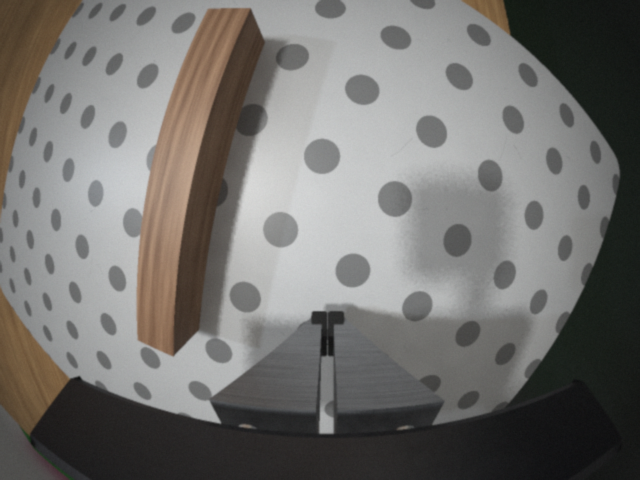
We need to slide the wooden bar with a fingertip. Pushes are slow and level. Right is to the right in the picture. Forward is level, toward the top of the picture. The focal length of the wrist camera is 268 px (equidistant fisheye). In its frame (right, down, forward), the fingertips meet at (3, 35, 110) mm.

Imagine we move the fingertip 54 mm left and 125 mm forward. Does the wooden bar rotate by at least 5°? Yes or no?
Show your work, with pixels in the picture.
The push goes from (327, 321) to (210, 46).
In the picture, it goes mostly up.
The center of mass is at (187, 179).
The push's line passes right of the center of mass.
Pushing up, right of the center of mass, turns it counterclockwise.
Answer: Yes
